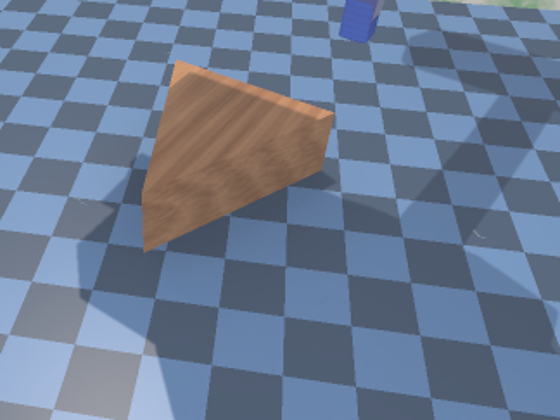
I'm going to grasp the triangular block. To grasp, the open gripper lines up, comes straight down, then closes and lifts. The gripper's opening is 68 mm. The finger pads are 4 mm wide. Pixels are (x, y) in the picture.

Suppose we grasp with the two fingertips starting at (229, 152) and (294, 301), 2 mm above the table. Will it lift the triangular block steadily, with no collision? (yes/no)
no
